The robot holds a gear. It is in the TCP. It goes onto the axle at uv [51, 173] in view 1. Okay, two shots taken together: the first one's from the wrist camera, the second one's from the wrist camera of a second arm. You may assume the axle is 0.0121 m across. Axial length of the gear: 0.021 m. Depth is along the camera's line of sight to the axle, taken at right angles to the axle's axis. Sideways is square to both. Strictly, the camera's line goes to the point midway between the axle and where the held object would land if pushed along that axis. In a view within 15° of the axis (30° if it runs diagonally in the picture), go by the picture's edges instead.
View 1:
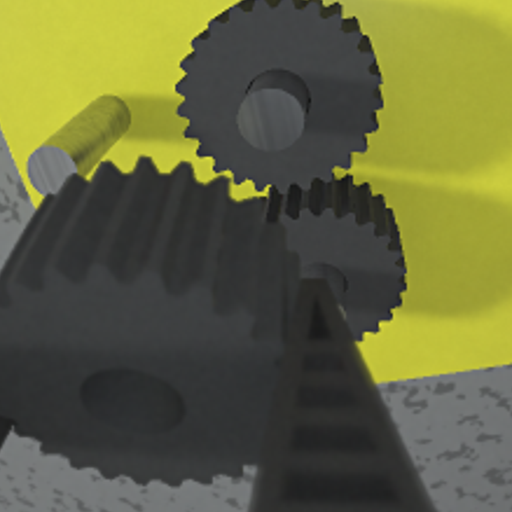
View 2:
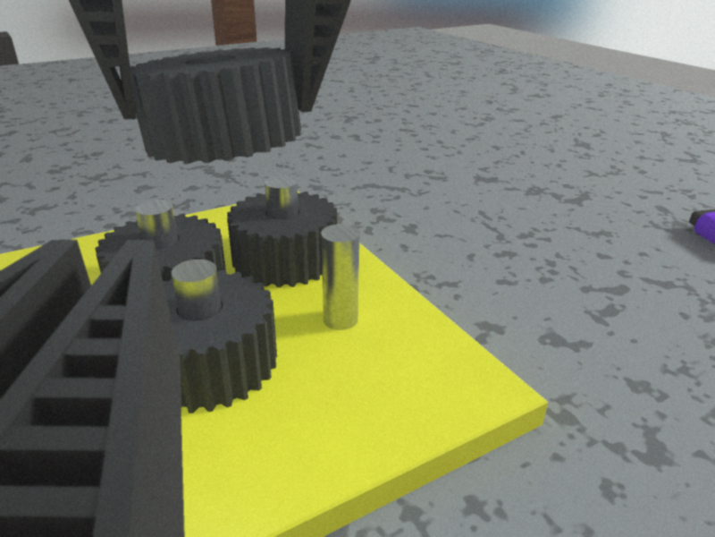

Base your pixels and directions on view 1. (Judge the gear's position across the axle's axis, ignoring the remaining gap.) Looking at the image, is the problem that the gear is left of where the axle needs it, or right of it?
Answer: It's right of it.

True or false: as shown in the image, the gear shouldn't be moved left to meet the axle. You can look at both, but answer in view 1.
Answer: False

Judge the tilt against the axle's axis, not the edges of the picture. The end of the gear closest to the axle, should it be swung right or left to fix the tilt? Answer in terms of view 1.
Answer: It should be swung right.

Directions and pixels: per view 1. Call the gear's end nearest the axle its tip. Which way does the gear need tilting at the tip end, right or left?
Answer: Right
